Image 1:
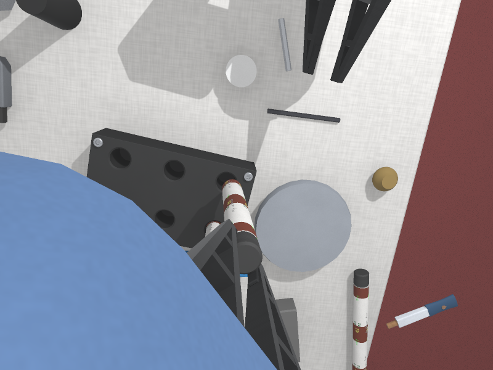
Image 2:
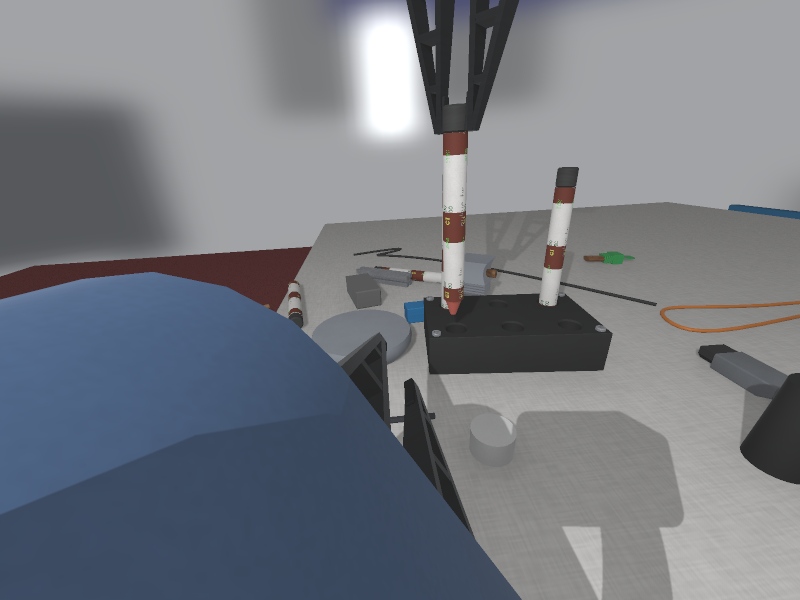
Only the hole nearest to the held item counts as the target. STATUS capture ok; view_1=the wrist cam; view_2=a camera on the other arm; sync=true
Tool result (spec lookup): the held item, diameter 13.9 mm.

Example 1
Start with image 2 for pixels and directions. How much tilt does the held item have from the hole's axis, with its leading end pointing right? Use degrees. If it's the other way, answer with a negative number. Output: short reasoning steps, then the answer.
Leading end at (453, 318)
50 mm back along its center line: (453, 252)
If it were straight, that would be at (454, 250)
The difference has a component of 0.9 px left
At about 1.54 px/mm, that's 0.9 / 1.54 = 0.6 mm
Its rear end leans asin(0.6 / 50) = 1° that way, so its leading end points right
So: 1
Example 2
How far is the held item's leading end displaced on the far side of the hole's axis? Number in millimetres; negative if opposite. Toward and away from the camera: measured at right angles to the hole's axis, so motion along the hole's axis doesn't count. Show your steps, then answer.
Image 2: leading end at (453, 318), hole at (456, 327)
Image 1: leading end at (230, 183), hole at (226, 182)
Let g be the gap along the axis, d the offset away from image 2's camera, and s the offset to the right in image 2
s ≈ -2.6 mm
In image 2 it looks 6.8 mm out along the axis: 0.88 g + 0.47 d = 6.8
In image 1 it looks 0.5 mm out along the axis: 0.28 g + 0.9 d - 0.33 s = 0.5
Solving: g = 9.5 mm, d = -3.4 mm
So: -3.4
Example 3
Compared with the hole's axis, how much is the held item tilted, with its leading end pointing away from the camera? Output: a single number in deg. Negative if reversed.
4
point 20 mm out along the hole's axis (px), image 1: (226, 190)
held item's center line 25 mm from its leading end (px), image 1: (232, 191)
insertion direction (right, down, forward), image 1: [-0.04, -0.28, 0.96]
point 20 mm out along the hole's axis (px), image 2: (457, 303)
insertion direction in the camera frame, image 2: [0.05, 0.91, 0.41]
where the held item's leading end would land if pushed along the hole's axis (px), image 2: (452, 329)
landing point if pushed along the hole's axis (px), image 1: (230, 180)
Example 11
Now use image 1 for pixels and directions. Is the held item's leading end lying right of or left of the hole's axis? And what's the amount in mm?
3.6 mm right
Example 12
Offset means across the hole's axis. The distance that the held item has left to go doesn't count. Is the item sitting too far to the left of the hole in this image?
No
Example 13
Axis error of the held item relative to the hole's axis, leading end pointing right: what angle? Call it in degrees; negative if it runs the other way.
-2
